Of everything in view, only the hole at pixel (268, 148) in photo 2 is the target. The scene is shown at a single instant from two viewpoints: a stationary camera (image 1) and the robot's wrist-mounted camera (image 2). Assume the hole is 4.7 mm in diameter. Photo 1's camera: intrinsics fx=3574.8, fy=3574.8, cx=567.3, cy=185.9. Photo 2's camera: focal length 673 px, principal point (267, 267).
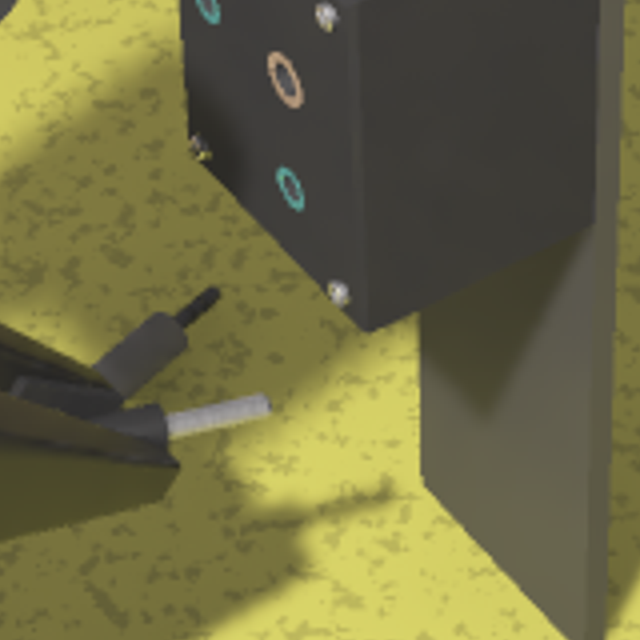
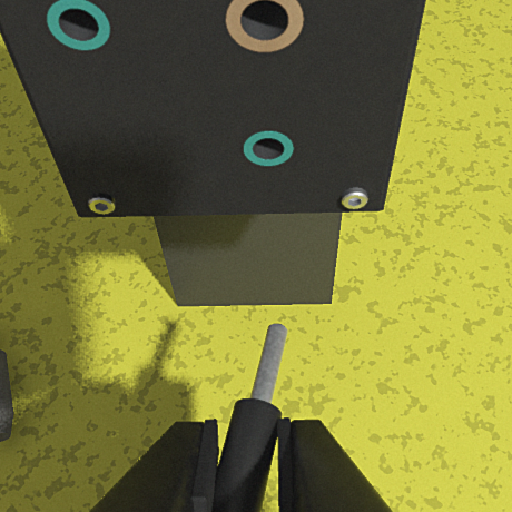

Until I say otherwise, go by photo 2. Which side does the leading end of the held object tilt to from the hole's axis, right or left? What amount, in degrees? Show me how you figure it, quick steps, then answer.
Leading end at (278, 327)
30 mm back along its center line: (242, 474)
If it were straight, that would be at (281, 483)
The difference has a component of 38.7 px left
At about 5.9 px/mm, that's 38.7 / 5.9 = 6.6 mm
Its back end leans asin(6.6 / 30) = 13° that way, so its leading end points right
So: 13° right

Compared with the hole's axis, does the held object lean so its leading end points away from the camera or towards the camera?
Away

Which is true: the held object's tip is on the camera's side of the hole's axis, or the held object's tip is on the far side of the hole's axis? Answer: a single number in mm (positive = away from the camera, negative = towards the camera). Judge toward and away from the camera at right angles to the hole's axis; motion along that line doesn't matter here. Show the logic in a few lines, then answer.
Photo 2: leading end at (278, 327), hole at (268, 148)
Photo 1: leading end at (268, 404), hole at (291, 188)
Let g be the gap along the axis, d the offset away from photo 2's camera, and s the offset to the right in photo 2
s ≈ 1.2 mm
In photo 2 it looks 34.3 mm out along the axis: 0.74 g + 0.68 d - 0.01 s = 34.3
In photo 1 it looks 30.0 mm across the axis (down is positive): 0.68 d + 0.73 s = 30.0
Solving: g = 7.0 mm, d = 42.8 mm
So: 42.8

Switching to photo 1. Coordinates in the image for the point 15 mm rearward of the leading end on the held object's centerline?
(180, 424)

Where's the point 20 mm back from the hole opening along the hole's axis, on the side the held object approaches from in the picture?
(179, 240)

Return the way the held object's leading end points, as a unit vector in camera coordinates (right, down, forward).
[0.91, -0.19, 0.36]

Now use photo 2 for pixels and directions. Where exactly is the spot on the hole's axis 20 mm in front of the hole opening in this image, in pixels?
(269, 262)

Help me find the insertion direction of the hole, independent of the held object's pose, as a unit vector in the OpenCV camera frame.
[-0.01, -0.84, 0.54]

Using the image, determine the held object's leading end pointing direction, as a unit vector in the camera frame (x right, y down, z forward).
[0.21, -0.77, 0.60]

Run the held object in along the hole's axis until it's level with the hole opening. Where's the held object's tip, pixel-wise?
(277, 296)

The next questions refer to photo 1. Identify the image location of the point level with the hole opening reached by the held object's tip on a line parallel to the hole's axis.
(305, 386)

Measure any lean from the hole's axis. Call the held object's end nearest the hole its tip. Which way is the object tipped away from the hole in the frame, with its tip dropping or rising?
dropping

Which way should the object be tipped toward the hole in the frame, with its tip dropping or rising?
rising
